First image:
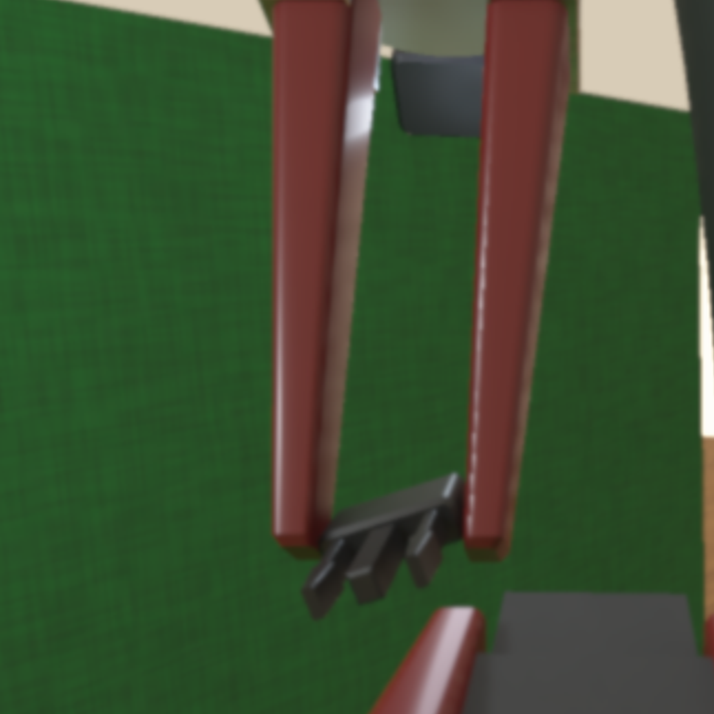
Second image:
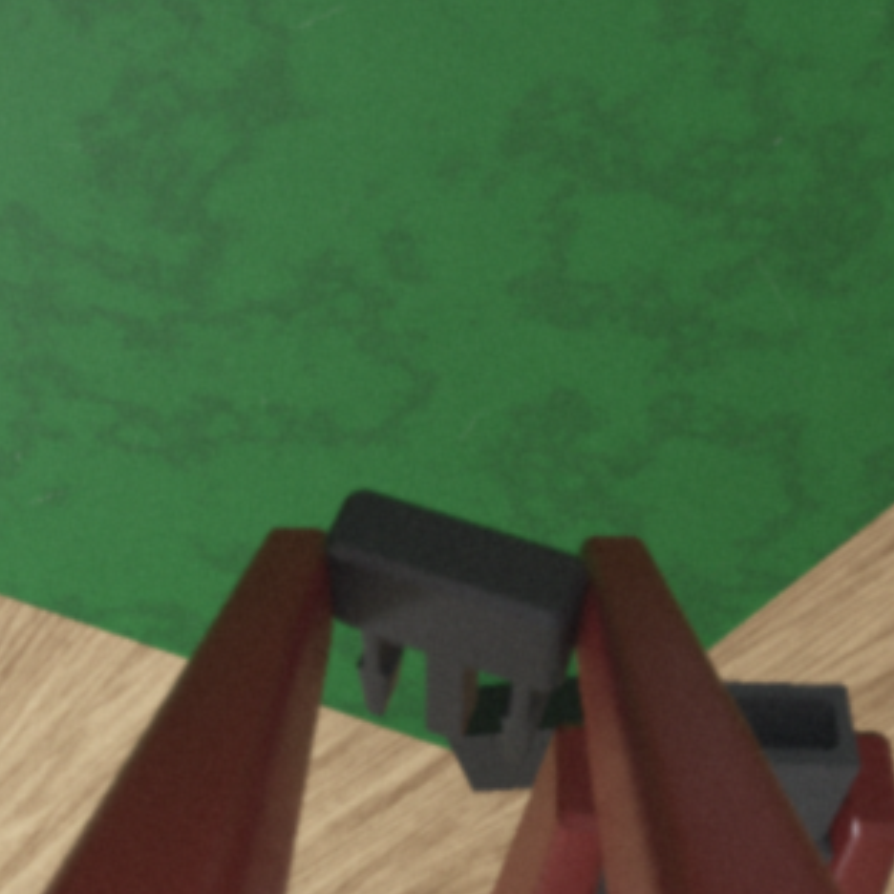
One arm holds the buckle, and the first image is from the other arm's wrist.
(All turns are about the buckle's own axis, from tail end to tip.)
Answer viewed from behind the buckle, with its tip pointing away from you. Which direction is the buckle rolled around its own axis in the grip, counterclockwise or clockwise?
Clockwise
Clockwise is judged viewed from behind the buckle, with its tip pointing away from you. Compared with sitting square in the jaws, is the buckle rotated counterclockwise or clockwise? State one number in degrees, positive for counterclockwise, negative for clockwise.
-18.7
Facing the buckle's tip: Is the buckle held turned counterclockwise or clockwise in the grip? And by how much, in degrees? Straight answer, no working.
Counterclockwise, 18.7 degrees
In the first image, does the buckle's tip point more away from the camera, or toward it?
Toward
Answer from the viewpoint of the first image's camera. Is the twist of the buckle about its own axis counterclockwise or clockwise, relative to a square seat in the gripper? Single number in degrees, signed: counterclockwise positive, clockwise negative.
18.7
